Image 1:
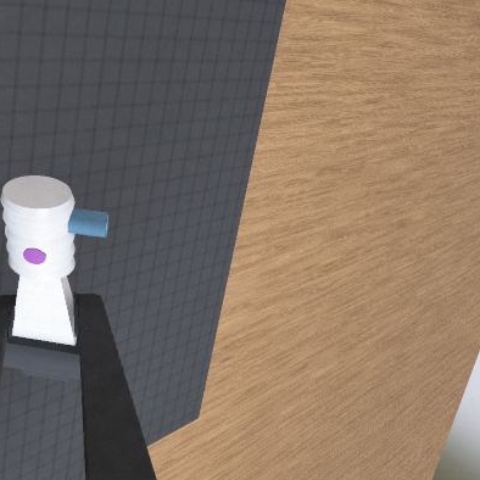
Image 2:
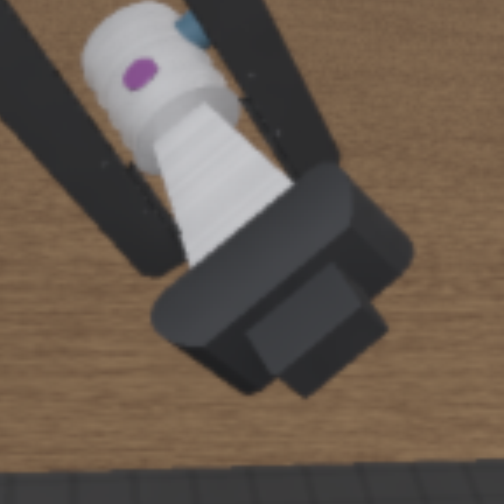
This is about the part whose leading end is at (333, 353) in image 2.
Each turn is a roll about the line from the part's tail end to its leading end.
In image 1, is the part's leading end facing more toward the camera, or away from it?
away
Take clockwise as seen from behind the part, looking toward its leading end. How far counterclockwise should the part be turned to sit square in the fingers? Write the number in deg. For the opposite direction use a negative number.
11
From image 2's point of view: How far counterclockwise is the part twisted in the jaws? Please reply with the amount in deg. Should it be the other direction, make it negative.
11
